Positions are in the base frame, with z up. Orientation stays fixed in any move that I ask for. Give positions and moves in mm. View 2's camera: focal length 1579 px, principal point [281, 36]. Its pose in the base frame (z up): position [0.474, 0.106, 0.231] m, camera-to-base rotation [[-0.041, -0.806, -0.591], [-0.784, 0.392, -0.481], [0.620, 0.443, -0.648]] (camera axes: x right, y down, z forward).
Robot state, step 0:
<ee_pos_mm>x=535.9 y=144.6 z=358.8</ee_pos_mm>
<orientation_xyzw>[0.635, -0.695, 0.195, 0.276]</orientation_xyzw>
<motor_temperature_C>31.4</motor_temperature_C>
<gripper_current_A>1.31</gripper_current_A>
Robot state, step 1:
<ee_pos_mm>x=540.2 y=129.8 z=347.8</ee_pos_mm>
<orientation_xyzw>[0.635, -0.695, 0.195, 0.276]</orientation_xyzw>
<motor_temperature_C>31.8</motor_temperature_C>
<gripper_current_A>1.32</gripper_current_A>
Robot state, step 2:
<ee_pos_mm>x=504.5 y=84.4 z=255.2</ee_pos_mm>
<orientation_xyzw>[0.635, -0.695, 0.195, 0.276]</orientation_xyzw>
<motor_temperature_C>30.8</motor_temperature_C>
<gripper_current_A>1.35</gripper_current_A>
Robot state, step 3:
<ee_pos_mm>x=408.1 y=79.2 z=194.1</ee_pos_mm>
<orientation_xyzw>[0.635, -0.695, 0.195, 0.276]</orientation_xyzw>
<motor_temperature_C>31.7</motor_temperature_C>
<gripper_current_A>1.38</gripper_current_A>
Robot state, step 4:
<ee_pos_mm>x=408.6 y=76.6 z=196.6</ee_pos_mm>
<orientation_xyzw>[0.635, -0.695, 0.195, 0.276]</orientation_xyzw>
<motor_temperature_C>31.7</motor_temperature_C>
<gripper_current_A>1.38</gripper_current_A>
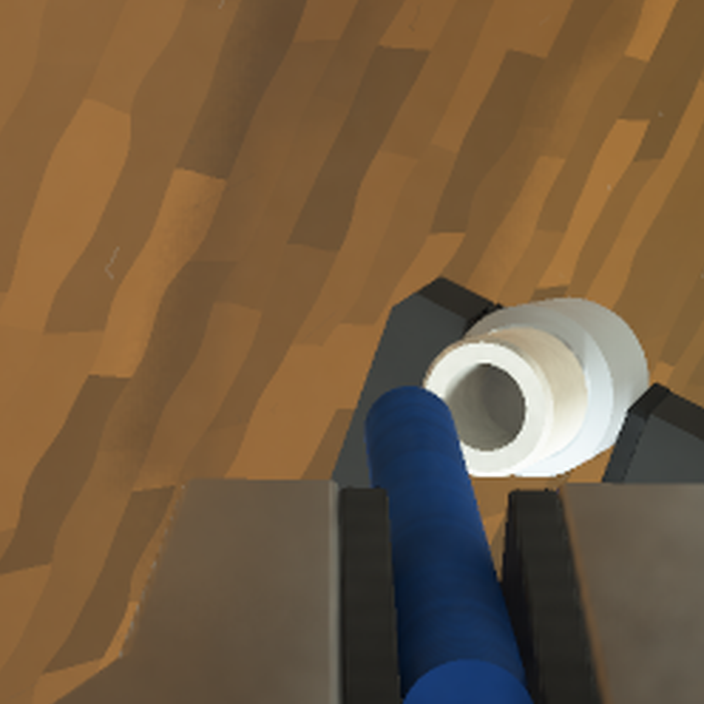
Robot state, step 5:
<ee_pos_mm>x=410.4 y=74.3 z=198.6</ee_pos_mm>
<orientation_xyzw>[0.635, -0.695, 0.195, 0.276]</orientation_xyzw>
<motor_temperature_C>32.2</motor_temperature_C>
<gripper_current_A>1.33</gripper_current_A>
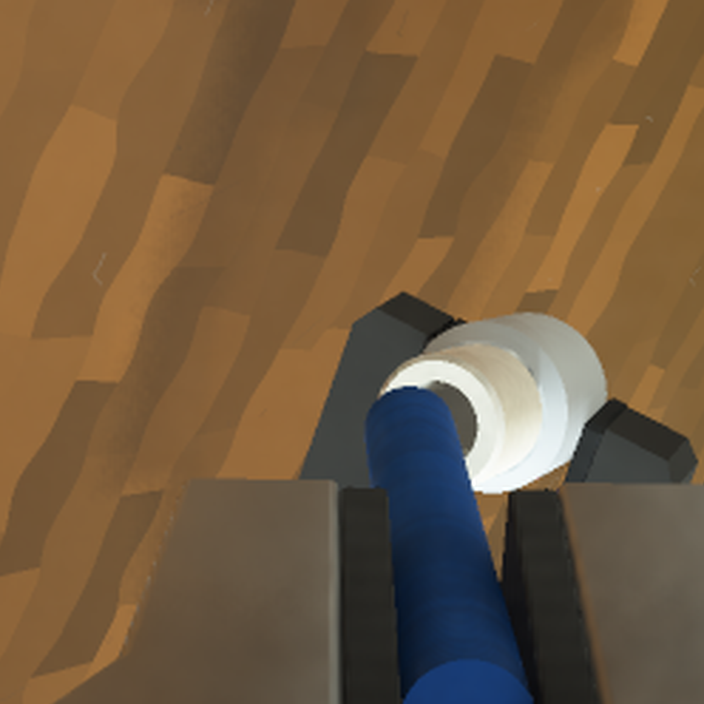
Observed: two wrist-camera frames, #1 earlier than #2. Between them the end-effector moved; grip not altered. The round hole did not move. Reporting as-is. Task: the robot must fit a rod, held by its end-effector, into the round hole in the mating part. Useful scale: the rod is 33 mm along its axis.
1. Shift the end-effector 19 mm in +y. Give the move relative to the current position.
x=0.0 y=19.0 z=0.0
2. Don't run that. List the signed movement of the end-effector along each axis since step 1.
x=-129.8 y=-55.5 z=-149.2
